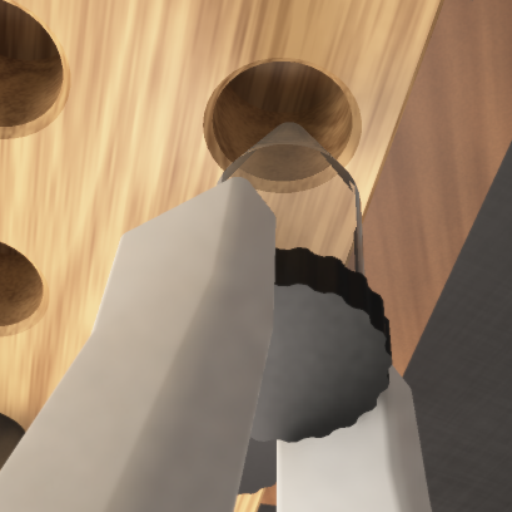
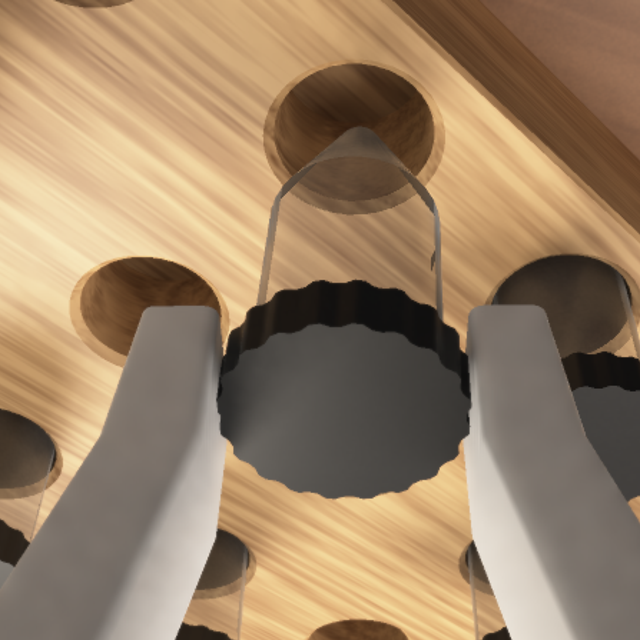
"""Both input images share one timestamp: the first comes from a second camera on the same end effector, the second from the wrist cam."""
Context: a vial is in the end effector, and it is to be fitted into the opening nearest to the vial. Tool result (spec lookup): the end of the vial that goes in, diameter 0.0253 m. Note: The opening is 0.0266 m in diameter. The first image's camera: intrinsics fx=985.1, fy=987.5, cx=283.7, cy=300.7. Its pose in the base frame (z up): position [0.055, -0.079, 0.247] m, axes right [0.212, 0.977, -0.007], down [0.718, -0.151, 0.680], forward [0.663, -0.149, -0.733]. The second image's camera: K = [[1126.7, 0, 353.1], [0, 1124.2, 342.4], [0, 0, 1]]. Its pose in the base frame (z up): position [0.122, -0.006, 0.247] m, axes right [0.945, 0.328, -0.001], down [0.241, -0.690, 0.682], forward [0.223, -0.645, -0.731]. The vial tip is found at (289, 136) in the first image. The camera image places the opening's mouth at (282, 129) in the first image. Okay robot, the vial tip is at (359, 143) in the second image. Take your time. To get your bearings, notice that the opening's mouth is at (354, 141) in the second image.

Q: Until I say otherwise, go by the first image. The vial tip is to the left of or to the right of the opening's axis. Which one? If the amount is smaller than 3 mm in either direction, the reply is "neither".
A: neither

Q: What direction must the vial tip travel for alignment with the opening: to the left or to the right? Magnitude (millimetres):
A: left, 1.4 mm

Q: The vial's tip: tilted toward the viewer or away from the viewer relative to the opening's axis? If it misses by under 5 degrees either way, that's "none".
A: none

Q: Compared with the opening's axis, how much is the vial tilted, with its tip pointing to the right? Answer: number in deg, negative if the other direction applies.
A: +1

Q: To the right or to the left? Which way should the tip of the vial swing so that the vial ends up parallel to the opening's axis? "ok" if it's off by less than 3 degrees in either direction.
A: ok
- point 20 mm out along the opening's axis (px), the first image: (281, 192)
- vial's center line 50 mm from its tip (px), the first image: (281, 315)
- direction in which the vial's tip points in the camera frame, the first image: [0.03, -0.66, 0.75]
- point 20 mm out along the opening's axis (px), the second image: (354, 213)
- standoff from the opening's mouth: 2.2 mm
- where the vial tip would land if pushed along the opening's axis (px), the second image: (359, 135)
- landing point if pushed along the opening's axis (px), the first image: (289, 130)
